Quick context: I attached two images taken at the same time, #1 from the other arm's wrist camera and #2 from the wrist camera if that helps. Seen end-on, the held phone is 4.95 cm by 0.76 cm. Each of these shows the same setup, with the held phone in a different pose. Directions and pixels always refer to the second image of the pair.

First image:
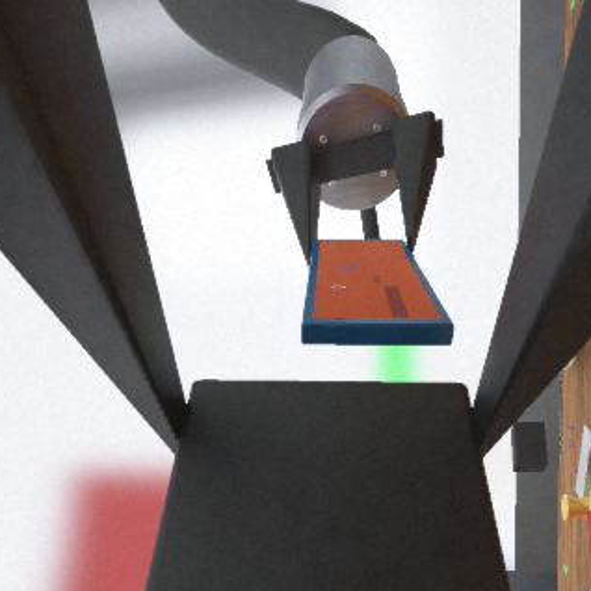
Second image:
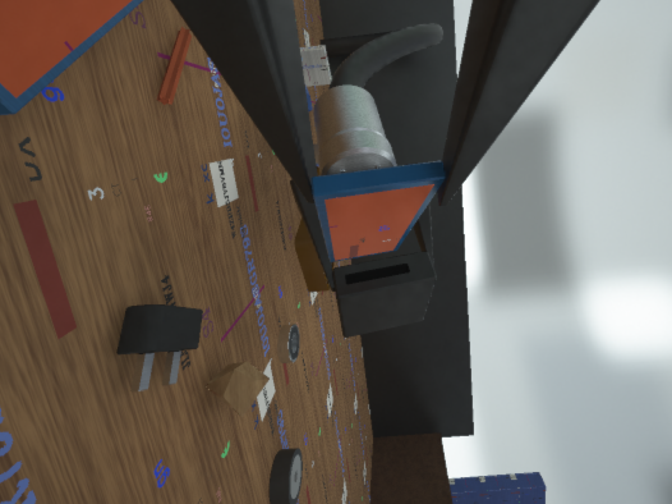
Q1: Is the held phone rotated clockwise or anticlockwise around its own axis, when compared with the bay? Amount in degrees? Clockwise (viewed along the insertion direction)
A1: 0°
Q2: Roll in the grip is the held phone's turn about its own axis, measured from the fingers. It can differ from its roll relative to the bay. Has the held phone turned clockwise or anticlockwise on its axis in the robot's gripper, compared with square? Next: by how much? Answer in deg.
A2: anticlockwise, 12°
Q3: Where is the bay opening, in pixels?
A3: x=377, y=273
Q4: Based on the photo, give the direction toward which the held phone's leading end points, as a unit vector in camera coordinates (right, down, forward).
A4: [-0.12, 0.36, 0.93]
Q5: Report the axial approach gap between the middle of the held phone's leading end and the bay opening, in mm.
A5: 24.7 mm

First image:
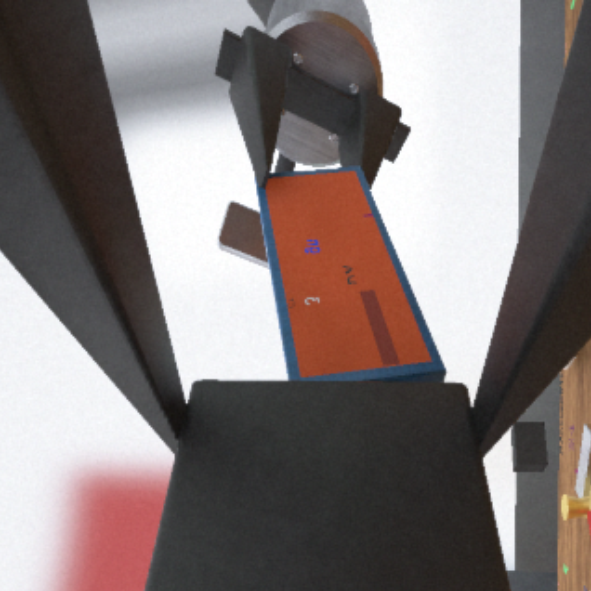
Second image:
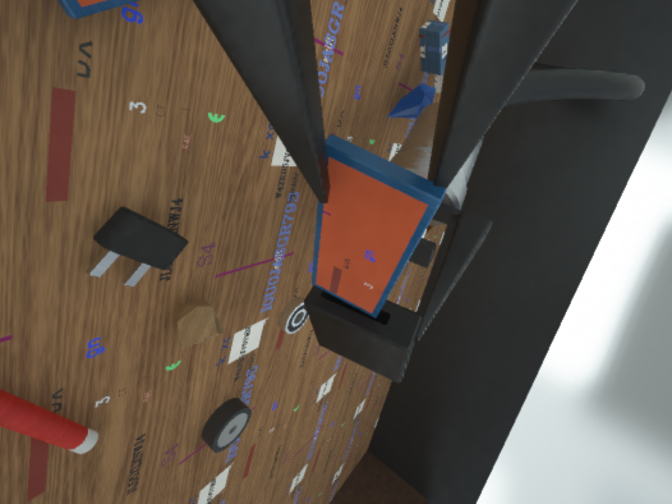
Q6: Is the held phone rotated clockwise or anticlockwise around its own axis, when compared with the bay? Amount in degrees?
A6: 0°
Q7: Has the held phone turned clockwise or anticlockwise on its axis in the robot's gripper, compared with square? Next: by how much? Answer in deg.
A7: clockwise, 24°
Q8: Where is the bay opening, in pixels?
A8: x=355, y=305
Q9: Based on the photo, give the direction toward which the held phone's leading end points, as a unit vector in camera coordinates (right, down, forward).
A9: [-0.21, 0.60, 0.77]
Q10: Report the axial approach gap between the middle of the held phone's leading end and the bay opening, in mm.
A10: 7.0 mm

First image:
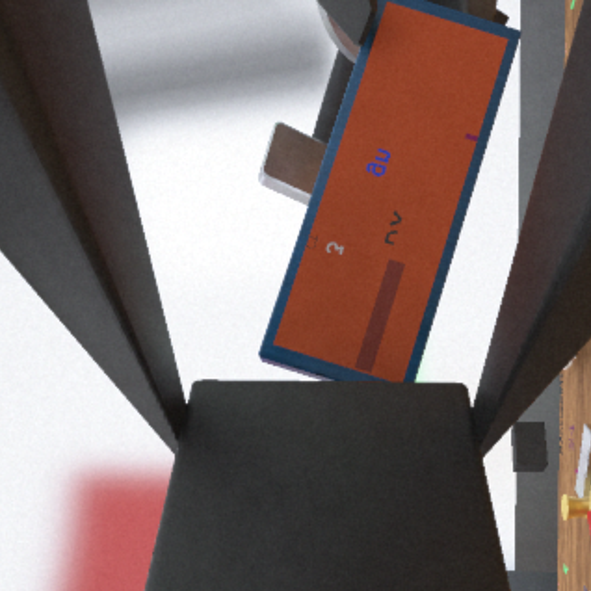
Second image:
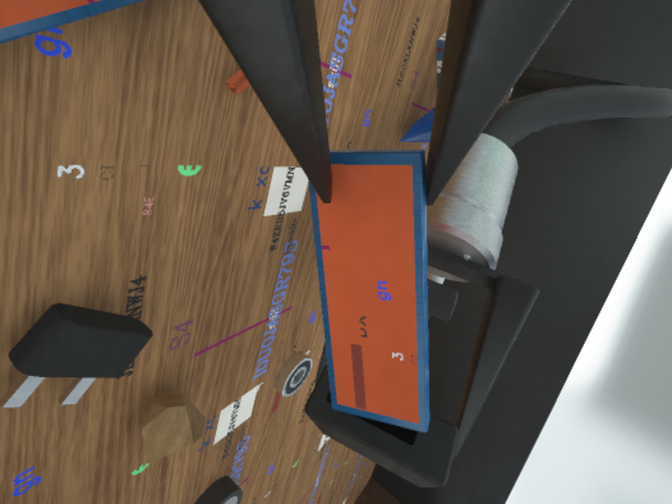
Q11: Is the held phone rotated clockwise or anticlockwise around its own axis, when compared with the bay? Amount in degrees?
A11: anticlockwise, 5°
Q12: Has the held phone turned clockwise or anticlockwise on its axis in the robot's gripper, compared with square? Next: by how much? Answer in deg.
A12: clockwise, 19°
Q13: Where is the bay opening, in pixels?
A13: x=371, y=413
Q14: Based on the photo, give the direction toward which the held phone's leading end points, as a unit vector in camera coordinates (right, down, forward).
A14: [0.04, 0.97, 0.25]
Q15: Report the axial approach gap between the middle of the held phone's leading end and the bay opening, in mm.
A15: 10.3 mm

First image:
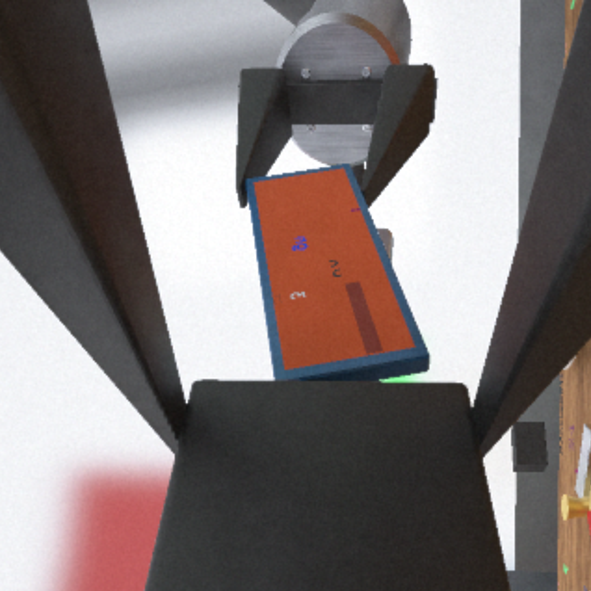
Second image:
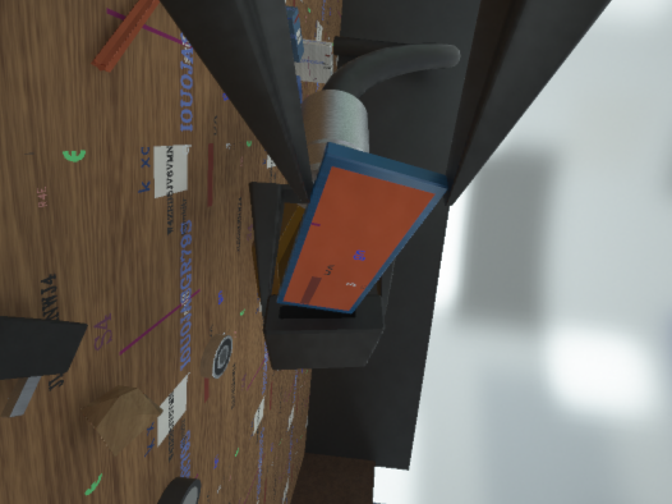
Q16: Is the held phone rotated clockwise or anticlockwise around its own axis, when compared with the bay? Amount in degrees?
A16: clockwise, 5°
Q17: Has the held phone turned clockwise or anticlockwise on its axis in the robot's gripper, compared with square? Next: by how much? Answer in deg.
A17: 0°
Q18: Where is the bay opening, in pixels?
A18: x=318, y=312
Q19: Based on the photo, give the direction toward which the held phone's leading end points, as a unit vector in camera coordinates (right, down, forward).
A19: [-0.36, 0.62, 0.70]
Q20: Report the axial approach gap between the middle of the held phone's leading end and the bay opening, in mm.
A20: 10.4 mm

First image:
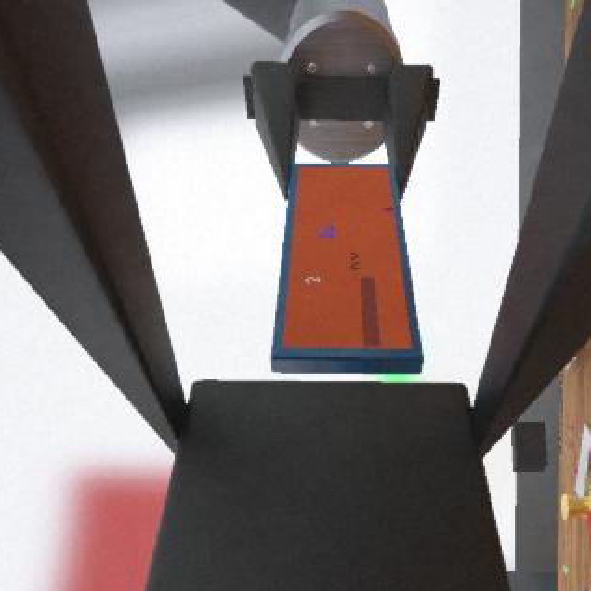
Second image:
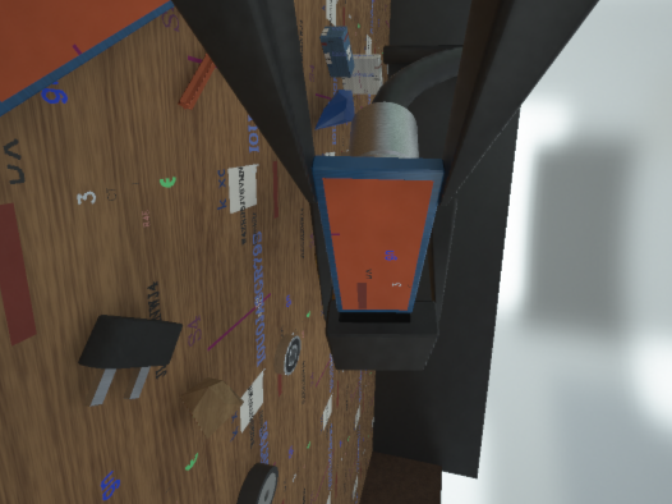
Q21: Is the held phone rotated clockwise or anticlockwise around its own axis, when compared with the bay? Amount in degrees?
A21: 0°
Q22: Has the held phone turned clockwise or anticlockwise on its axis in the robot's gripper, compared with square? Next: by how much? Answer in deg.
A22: 0°
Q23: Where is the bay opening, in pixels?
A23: x=374, y=316
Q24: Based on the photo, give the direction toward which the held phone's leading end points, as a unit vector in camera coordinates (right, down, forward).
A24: [-0.04, 0.66, 0.75]
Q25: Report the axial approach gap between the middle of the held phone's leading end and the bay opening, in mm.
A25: 16.8 mm

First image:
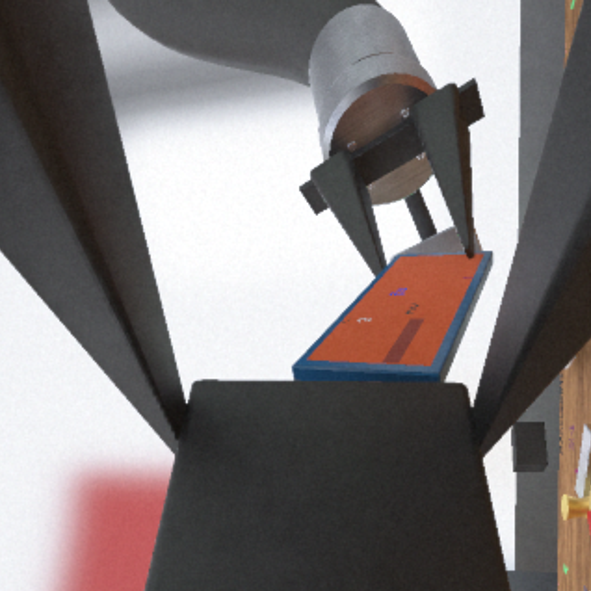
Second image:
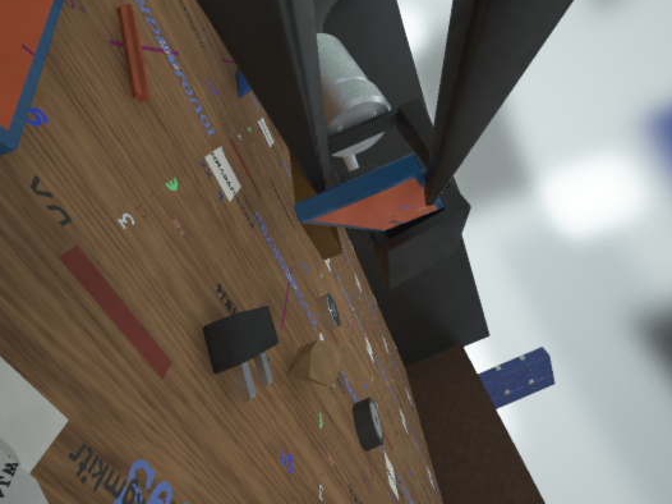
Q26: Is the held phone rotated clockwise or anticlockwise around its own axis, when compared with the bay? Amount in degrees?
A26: clockwise, 12°
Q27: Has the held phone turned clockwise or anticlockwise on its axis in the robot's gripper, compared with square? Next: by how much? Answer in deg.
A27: anticlockwise, 22°
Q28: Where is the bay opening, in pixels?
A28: x=415, y=219
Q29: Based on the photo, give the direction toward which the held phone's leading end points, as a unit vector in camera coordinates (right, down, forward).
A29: [0.21, 0.13, 0.97]
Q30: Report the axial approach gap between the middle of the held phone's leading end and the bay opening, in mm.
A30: 10.5 mm
